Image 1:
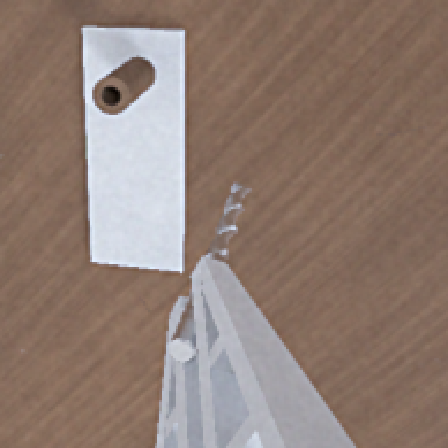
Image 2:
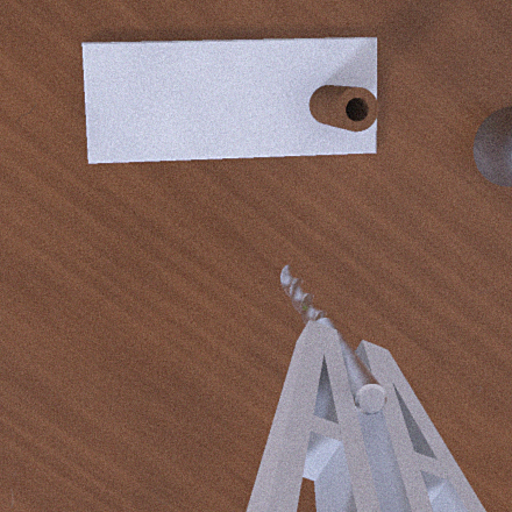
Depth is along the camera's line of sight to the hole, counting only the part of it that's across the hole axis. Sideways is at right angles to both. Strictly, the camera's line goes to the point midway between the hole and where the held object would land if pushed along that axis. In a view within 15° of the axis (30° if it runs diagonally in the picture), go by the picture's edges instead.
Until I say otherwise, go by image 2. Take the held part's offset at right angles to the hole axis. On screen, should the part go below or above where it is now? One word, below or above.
above
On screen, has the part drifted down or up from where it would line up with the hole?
Down
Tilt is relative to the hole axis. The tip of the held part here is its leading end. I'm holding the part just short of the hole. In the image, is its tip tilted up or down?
Up
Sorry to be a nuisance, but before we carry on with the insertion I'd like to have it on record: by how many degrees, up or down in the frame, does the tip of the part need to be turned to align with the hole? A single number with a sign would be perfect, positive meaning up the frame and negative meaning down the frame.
-2°
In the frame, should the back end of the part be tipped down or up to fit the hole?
up
